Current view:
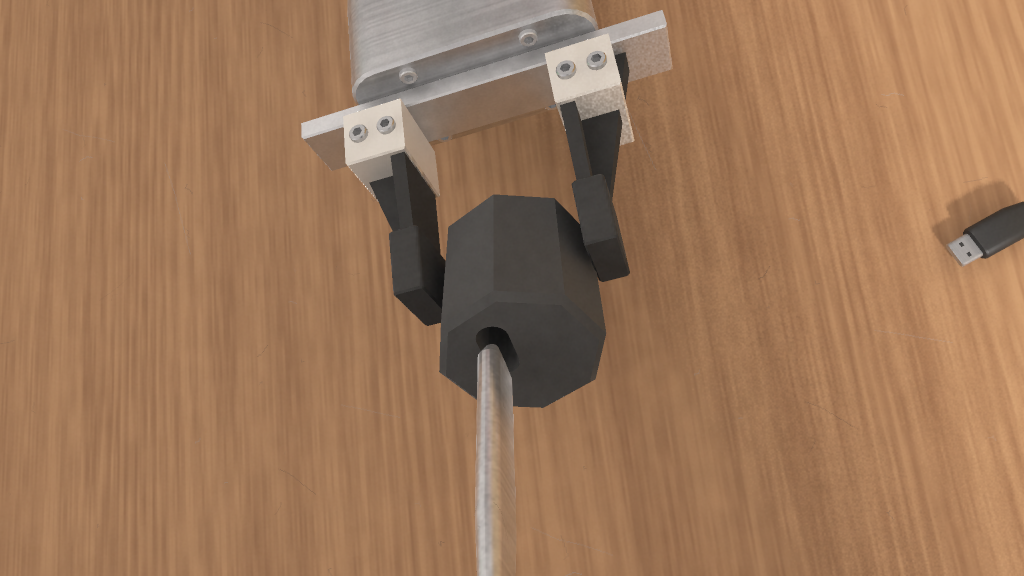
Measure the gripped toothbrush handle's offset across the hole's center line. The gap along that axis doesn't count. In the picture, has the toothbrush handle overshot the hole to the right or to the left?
It has overshot to the left.
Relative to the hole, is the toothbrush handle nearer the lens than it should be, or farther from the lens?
Nearer
